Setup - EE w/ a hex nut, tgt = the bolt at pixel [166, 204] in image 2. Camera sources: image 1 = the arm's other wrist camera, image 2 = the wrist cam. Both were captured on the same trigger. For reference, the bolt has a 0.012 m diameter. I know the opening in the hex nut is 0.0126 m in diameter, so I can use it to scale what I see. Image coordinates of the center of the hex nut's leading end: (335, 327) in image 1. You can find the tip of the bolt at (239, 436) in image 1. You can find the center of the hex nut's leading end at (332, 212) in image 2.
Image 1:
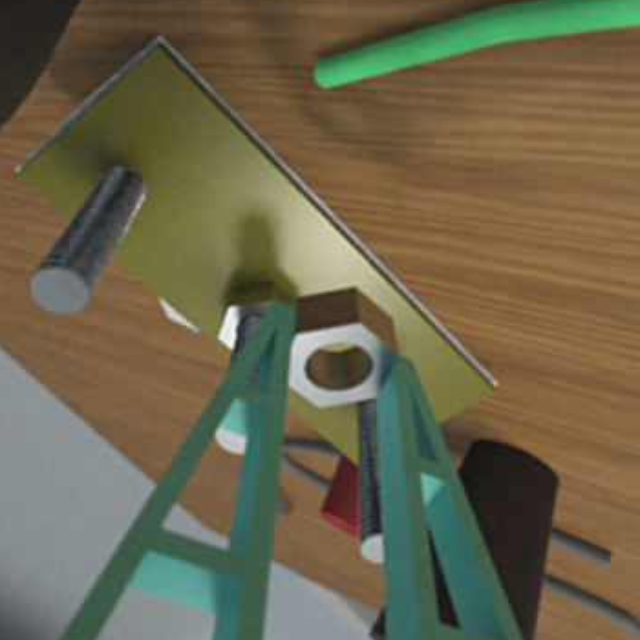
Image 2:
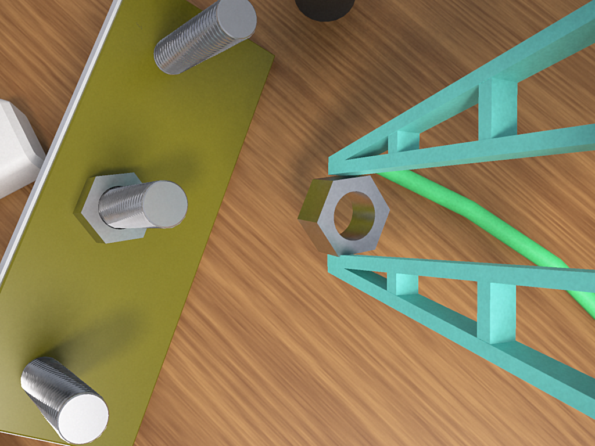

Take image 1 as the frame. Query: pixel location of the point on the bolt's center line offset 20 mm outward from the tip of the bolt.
(226, 512)
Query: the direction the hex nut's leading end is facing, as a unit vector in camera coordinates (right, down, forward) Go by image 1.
[-0.07, -0.55, 0.83]
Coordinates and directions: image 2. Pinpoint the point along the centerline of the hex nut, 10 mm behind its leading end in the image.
(354, 216)
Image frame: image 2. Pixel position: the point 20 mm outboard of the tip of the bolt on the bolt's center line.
(199, 201)
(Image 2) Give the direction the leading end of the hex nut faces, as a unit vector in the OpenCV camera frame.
[-0.49, -0.10, 0.87]
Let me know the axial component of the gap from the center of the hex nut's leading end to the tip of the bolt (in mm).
8 mm
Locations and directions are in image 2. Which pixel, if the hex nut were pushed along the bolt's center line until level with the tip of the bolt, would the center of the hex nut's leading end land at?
(316, 213)
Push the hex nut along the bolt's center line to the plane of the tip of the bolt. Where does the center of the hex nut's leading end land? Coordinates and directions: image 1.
(336, 302)
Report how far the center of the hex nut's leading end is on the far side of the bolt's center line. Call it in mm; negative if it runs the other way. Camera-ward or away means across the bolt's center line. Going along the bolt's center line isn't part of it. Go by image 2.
43
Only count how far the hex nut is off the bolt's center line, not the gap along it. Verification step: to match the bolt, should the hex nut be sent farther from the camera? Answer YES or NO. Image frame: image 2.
NO
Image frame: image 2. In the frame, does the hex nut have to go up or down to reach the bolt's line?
It has to go up in the frame.
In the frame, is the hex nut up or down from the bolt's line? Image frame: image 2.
It's down from the line in the frame.
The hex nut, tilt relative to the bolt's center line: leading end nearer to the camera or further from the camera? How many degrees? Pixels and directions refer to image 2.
further, 3.0°
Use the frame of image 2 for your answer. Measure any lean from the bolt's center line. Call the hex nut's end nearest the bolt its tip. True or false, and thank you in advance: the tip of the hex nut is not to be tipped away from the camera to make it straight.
True
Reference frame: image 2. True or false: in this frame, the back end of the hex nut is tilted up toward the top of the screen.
False
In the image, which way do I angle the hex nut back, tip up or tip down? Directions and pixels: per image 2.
Tip down
